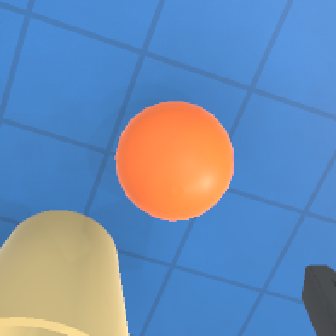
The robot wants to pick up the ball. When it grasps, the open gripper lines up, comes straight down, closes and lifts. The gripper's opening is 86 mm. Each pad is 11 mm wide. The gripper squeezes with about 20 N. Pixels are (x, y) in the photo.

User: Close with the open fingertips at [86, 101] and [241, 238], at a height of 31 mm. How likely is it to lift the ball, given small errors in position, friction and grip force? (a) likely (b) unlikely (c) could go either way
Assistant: c
